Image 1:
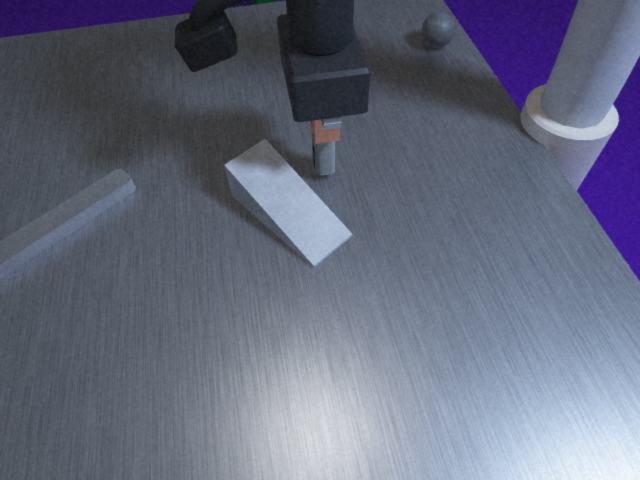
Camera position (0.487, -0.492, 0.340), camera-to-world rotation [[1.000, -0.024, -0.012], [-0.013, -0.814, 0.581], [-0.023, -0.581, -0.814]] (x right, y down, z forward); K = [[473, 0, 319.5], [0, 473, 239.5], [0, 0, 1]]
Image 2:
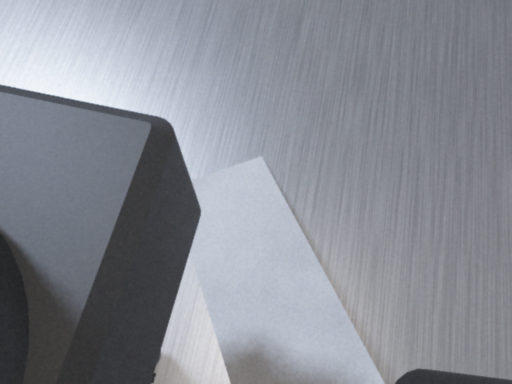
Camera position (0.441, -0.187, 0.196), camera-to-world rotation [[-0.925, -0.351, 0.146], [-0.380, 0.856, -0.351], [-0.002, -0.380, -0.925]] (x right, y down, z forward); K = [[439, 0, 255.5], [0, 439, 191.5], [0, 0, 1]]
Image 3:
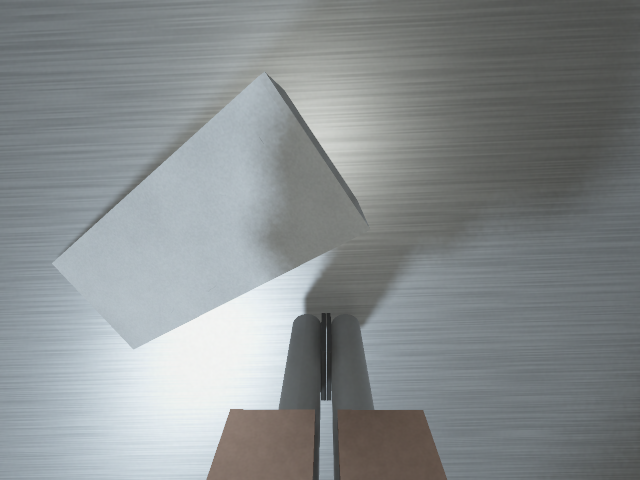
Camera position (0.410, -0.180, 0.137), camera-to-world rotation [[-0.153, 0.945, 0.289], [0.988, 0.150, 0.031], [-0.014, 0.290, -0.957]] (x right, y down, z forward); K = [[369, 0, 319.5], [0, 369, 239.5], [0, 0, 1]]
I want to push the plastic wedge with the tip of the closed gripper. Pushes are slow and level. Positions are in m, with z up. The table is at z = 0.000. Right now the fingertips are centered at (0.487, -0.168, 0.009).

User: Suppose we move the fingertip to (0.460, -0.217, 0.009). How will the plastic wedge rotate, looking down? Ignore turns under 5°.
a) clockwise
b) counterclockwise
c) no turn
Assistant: a

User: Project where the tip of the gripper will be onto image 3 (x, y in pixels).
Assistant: (207, 252)

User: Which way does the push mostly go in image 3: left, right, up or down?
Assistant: left

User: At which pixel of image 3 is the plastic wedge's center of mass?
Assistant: (225, 216)

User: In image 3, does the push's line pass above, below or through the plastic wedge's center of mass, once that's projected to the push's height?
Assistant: Below it
